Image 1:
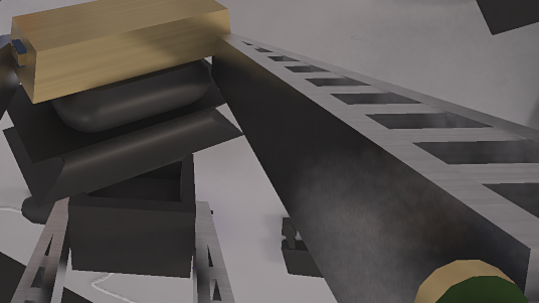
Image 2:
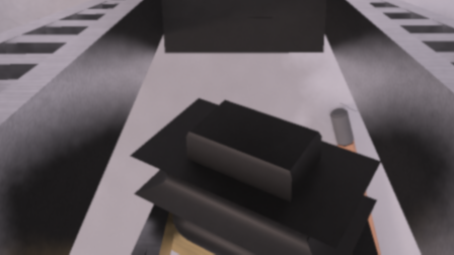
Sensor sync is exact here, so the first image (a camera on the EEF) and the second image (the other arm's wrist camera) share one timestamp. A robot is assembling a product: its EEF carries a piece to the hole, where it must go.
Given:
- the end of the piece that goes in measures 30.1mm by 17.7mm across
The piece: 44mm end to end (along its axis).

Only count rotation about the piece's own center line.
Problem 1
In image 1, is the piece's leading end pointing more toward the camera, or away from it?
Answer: away
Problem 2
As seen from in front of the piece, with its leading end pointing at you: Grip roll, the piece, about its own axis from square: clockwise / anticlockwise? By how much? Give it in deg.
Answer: clockwise, 25°
